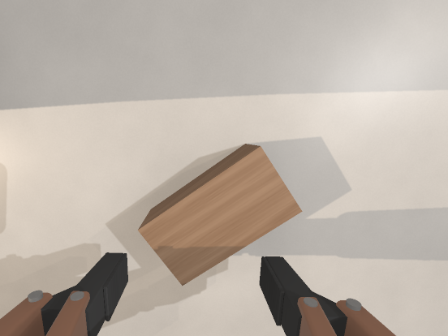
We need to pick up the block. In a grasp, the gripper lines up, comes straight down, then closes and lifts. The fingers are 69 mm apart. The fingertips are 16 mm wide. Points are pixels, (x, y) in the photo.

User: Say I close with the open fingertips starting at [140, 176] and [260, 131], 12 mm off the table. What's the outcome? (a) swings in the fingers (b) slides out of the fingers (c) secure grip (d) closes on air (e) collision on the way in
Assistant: b
